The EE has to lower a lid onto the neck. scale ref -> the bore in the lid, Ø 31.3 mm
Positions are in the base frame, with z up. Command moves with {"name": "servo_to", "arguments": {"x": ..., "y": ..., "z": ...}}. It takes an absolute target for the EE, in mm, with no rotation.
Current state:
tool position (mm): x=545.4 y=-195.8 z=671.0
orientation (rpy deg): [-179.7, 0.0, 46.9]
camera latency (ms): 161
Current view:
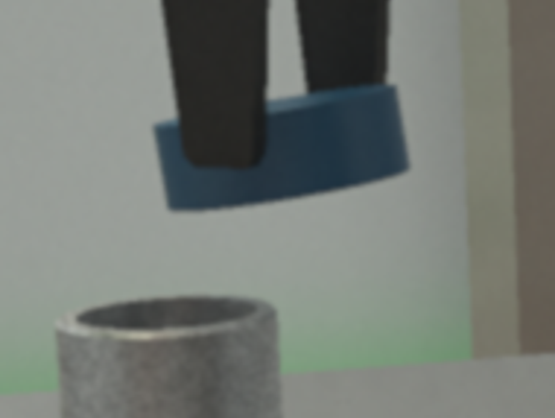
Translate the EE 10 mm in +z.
{"name": "servo_to", "arguments": {"x": 545.4, "y": -195.8, "z": 681.0}}

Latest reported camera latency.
161 ms
